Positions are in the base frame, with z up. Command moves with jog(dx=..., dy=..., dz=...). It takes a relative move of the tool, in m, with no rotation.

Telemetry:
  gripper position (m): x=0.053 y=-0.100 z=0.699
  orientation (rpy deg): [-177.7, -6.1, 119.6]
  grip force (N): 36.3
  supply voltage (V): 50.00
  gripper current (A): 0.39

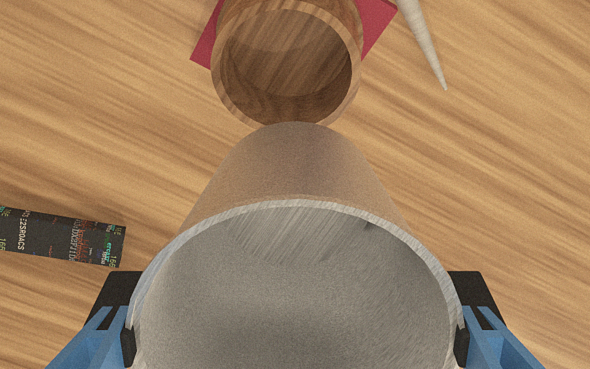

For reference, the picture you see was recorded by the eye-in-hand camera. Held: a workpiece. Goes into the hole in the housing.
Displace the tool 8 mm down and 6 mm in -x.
jog(dx=-0.006, dy=0.000, dz=-0.008)

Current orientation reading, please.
[-177.7, -6.1, 119.6]
